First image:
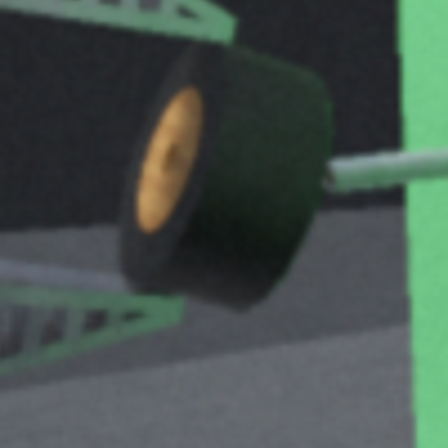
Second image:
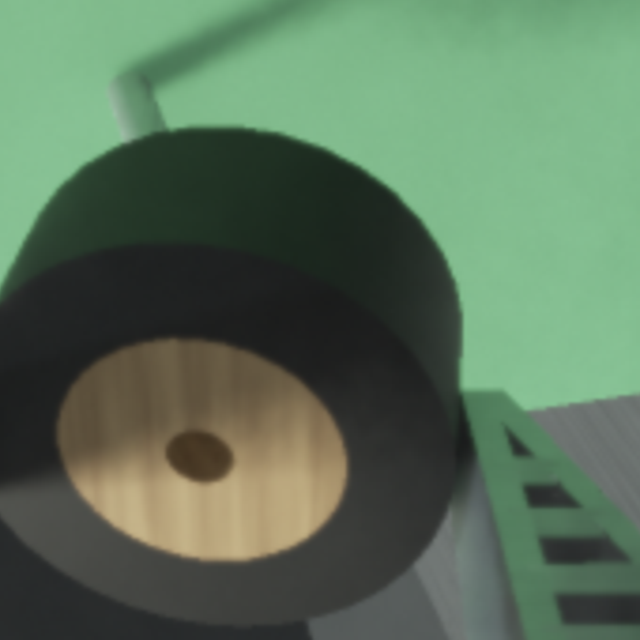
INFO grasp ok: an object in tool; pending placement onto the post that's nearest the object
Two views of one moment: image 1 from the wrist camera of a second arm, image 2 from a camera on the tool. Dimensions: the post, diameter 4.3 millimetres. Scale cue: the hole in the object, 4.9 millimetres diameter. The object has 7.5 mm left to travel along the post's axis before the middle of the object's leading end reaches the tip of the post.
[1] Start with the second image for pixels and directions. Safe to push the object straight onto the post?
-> Not yet. Swing the object's rear end 21.6° right and 12.0° to the far side, pivoting on its leading end. Move the object 1.5 mm left. Then slide it straight on.

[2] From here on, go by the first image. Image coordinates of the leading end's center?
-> [274, 192]

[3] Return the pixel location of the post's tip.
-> [325, 176]

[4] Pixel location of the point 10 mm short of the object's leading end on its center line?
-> [210, 172]

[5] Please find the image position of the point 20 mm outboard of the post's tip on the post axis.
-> [185, 191]

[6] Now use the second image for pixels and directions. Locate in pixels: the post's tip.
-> [197, 269]

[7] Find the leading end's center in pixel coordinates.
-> [237, 320]

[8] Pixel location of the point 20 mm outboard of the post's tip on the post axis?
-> [262, 440]

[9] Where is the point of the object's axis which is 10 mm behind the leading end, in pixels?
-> [215, 401]

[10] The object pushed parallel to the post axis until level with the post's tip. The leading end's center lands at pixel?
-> [214, 261]

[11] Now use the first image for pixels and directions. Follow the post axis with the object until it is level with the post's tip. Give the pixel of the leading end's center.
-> [326, 187]
